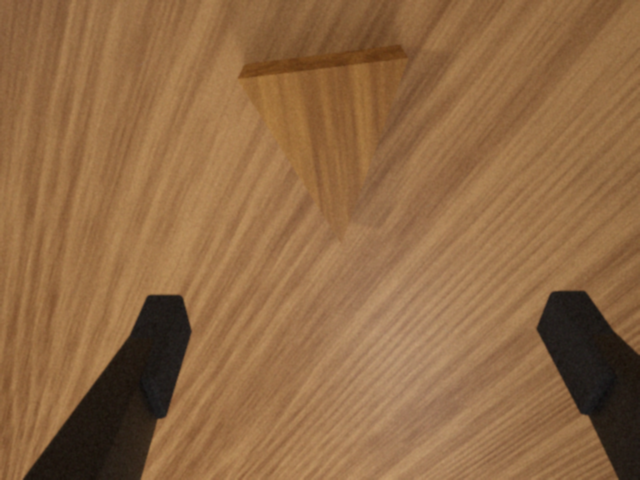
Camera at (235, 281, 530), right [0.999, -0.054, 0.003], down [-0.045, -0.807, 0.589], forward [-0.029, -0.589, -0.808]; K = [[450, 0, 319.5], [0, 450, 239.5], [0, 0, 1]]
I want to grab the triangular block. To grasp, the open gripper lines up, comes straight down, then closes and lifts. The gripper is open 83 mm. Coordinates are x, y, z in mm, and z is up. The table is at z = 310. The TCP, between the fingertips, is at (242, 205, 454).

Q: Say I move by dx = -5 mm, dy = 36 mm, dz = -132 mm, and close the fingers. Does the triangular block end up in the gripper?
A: No.

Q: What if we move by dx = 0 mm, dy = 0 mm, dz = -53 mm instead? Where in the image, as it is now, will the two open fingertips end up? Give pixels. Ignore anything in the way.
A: (225, 197) and (477, 195)

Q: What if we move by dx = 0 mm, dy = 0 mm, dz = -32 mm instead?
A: (213, 235) and (498, 232)

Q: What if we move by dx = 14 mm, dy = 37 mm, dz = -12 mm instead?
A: (229, 142) and (629, 138)

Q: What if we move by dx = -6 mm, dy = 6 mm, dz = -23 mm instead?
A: (180, 237) and (489, 234)
